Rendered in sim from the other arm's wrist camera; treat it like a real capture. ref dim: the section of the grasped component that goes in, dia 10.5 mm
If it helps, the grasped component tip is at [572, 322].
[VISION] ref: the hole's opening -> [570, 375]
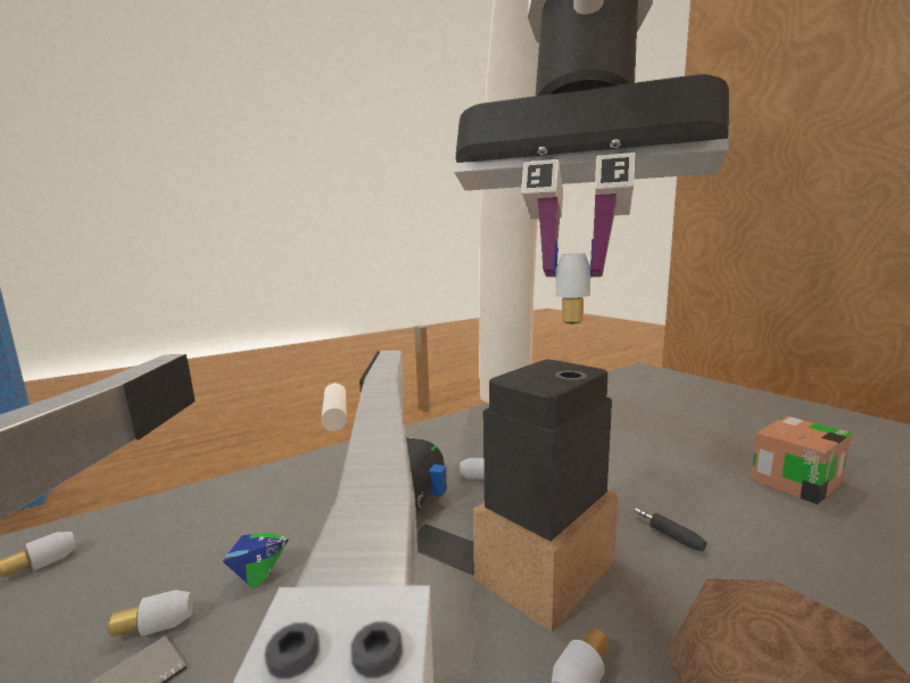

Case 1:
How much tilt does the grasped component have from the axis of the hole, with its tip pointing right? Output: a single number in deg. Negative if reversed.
+1
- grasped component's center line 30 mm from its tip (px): [573, 263]
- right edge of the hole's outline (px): [581, 375]
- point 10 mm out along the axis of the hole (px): [571, 356]
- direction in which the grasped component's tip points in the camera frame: [0.04, 0.98, 0.21]
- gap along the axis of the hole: 27.3 mm
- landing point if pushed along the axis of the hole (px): [570, 374]
